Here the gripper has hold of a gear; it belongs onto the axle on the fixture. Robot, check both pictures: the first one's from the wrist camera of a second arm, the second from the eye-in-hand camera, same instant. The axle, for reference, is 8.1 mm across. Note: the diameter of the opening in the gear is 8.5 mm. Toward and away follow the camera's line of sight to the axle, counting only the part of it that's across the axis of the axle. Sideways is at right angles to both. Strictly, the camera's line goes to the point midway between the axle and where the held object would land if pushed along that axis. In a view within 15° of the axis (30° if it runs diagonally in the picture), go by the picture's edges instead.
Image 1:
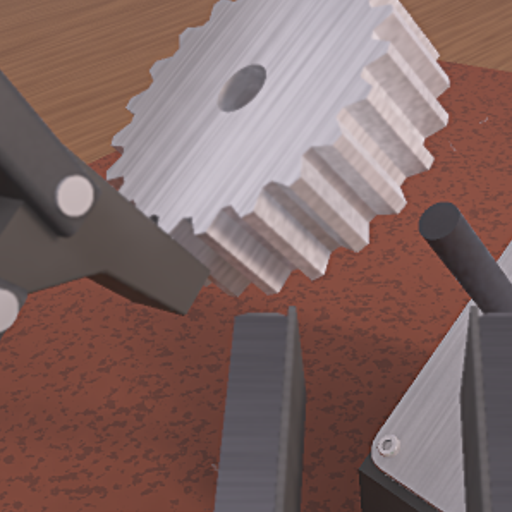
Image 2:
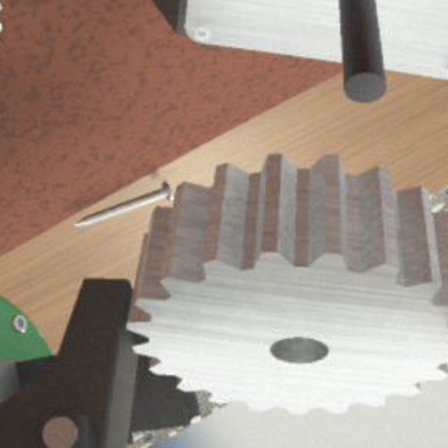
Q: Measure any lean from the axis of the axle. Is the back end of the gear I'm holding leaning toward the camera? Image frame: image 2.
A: Yes.

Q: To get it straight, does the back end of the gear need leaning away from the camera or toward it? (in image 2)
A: Away from the camera

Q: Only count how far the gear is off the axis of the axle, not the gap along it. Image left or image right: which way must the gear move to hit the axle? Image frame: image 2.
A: Image right

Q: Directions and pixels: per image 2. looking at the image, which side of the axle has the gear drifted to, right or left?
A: left

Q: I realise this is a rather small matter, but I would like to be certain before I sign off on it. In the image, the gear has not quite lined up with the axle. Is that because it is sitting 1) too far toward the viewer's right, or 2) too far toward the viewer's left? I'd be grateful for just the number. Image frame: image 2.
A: 2
